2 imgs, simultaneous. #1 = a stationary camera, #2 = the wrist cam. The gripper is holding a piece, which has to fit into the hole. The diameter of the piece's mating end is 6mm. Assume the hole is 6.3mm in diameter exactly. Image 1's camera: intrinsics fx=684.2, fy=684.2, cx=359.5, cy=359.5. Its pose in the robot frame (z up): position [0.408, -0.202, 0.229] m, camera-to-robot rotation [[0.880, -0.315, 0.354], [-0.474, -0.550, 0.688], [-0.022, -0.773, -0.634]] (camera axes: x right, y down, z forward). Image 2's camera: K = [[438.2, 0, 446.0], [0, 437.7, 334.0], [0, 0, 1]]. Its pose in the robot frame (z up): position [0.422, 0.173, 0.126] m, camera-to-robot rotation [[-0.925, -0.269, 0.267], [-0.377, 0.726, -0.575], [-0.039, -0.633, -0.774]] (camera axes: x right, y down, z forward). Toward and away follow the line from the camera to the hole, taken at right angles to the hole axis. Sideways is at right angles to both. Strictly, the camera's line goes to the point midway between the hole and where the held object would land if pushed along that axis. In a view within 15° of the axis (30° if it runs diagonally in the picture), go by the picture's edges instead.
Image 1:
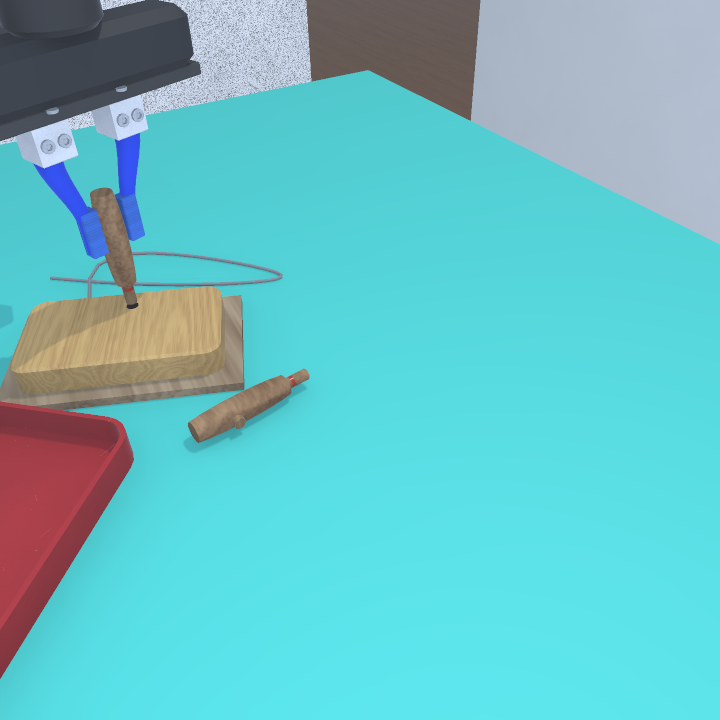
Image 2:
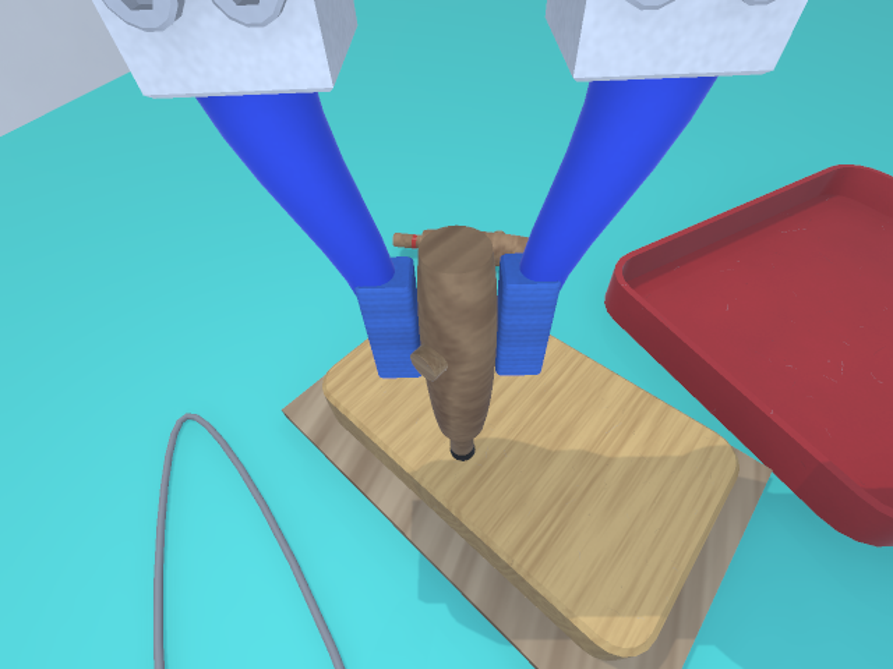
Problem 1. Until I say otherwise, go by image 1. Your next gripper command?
It's lined up and straight, so guide it straight in.
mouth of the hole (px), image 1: (132, 305)
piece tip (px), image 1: (131, 301)
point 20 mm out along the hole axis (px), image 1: (123, 274)
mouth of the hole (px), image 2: (462, 448)
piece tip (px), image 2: (461, 444)
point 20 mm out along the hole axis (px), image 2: (461, 410)
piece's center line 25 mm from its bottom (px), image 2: (460, 392)
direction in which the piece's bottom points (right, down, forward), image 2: [0.04, 0.63, 0.77]
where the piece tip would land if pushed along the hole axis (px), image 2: (462, 448)
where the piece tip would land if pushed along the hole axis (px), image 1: (132, 305)
